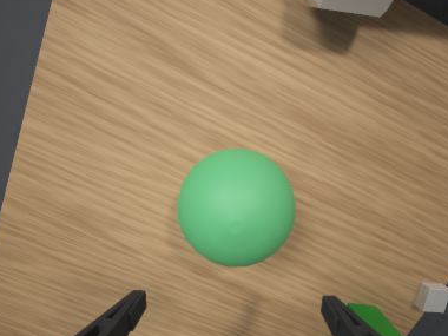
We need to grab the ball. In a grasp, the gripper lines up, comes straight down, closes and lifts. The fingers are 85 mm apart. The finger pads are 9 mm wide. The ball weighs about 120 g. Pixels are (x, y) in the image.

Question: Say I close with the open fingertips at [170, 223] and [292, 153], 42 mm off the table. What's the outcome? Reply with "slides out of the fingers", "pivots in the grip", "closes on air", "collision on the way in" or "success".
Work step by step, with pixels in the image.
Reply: Way in: clear.
The fingers overlap it by 30 mm from their tips.
Width at the pads: 68 mm
Once gripped, the pads press on it about 20° from head-on.
Weight: about 120 g
Center of mass: [236, 207], 13 mm horizontally from the middle of where it's gripped
The pads can hold that.
Answer: success
